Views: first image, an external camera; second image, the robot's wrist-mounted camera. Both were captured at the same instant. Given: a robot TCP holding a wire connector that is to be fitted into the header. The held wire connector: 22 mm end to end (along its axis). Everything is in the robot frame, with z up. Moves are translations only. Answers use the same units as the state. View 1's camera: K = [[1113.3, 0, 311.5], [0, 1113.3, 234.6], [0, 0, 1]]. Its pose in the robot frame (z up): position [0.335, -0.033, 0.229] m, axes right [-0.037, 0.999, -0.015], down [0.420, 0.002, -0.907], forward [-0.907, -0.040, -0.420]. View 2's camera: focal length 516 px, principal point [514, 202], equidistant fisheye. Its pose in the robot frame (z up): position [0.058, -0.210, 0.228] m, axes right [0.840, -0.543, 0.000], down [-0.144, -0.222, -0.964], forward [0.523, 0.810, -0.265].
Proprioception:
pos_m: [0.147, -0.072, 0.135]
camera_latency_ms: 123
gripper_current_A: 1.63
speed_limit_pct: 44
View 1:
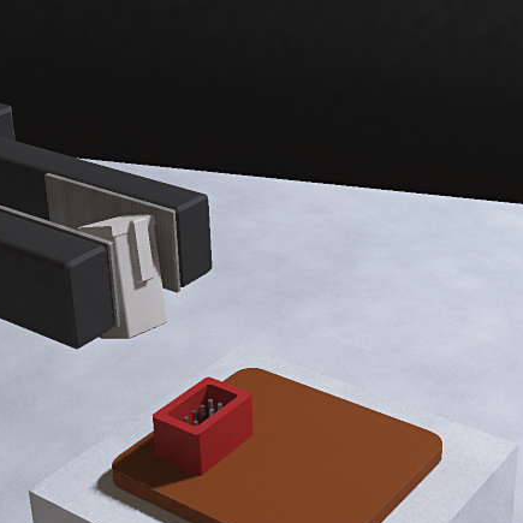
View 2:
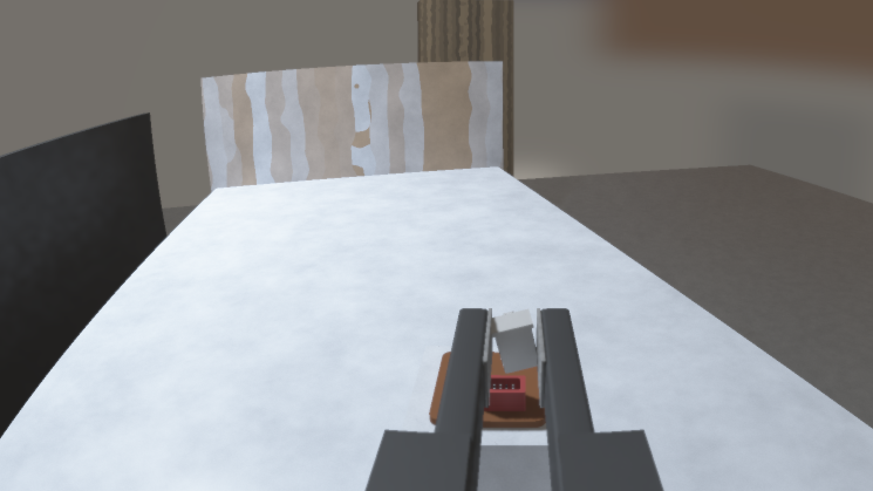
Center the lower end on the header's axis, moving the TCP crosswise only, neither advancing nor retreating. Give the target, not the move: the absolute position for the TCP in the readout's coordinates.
[0.147, -0.060, 0.135]
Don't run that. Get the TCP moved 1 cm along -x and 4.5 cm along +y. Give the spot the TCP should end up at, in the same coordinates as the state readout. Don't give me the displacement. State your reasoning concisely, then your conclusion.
Now at [0.147, -0.072, 0.135]
Move by [-0.010, 0.045, 0.000]
x: 0.147 - 0.010 = 0.137
y: -0.072 + 0.045 = -0.027
z: 0.135 + 0.000 = 0.135
Answer: [0.137, -0.027, 0.135]
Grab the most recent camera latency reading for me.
123 ms
